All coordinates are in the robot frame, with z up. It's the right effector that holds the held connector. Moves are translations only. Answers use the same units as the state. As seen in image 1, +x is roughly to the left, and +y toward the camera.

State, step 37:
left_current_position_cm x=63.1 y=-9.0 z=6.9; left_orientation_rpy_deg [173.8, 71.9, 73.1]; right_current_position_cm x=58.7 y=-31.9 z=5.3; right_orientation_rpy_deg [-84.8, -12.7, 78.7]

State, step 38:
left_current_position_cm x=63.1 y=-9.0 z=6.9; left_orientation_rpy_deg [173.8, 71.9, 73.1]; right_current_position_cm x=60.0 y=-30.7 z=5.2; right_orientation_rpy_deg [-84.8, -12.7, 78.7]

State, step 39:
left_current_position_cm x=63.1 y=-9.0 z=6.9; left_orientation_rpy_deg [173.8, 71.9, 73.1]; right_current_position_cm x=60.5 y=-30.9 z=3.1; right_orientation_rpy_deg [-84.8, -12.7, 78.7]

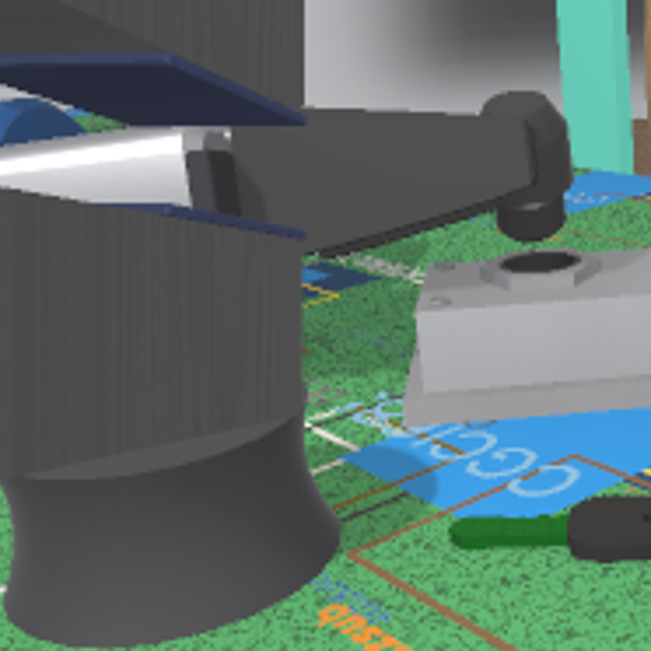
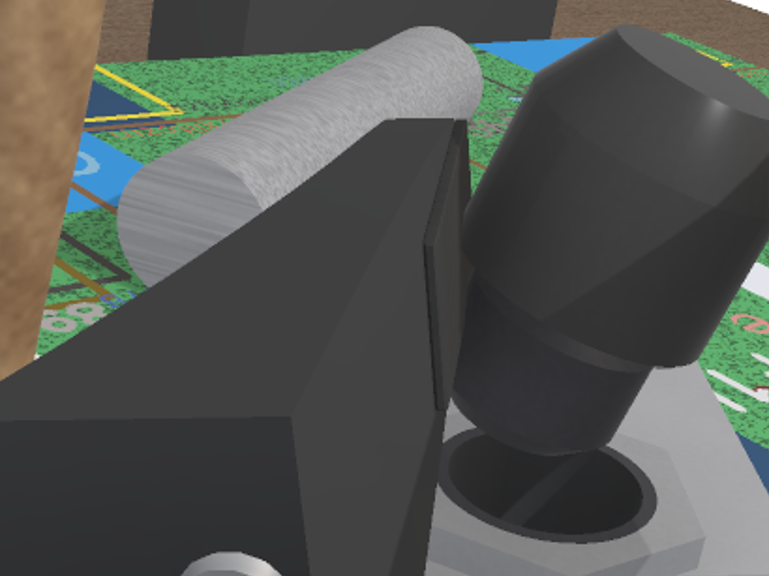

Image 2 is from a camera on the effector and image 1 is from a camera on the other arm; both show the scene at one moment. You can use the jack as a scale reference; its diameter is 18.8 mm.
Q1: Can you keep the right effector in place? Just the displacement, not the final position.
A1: x=0.0 y=0.0 z=0.0
